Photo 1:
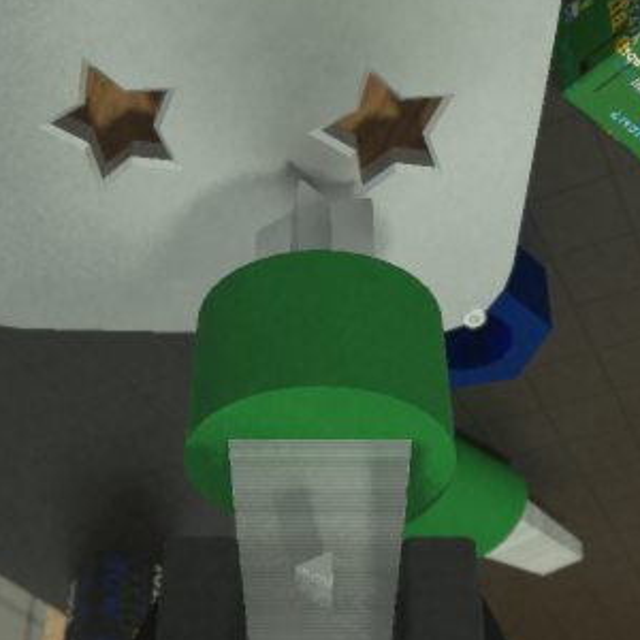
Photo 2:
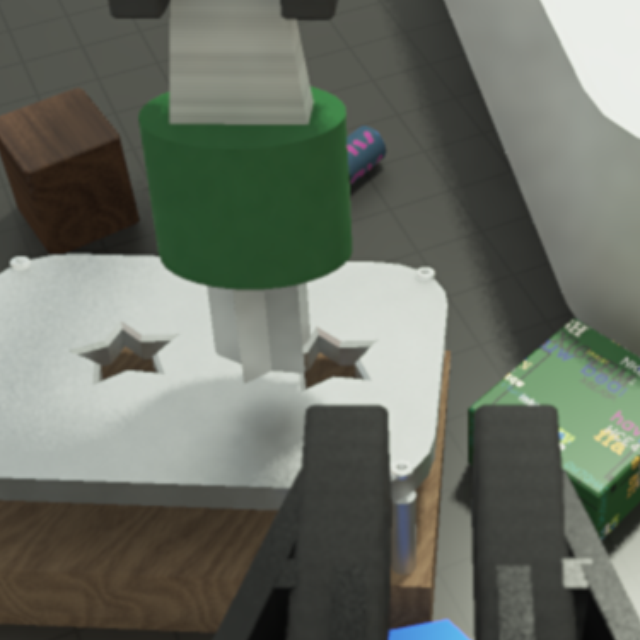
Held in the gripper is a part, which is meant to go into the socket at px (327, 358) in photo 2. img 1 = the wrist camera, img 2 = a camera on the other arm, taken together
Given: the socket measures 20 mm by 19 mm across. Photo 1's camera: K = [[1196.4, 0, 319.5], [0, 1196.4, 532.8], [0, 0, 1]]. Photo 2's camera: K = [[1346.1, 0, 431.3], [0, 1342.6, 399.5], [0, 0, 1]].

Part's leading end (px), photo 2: (266, 356)
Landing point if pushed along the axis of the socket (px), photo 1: (320, 197)
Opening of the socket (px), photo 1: (386, 135)
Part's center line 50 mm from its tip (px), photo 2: (243, 124)
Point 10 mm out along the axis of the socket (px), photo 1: (388, 170)
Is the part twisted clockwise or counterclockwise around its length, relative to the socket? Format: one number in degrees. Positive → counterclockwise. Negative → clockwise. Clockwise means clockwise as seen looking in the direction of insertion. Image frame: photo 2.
2
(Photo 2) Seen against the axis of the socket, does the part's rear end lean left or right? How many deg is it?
0°
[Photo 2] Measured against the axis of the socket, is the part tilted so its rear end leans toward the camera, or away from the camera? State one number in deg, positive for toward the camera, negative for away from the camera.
0
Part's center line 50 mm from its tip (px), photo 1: (320, 451)
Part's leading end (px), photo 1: (320, 228)
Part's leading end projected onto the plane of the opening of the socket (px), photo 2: (270, 390)
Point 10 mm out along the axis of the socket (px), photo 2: (324, 318)
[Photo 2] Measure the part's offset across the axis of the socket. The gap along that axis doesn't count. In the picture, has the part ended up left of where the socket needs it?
Yes
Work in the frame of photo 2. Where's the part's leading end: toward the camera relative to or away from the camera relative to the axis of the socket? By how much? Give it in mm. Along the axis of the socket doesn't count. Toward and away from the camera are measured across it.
Toward, 9.7 mm
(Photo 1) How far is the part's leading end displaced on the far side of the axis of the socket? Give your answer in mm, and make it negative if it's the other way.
10.9
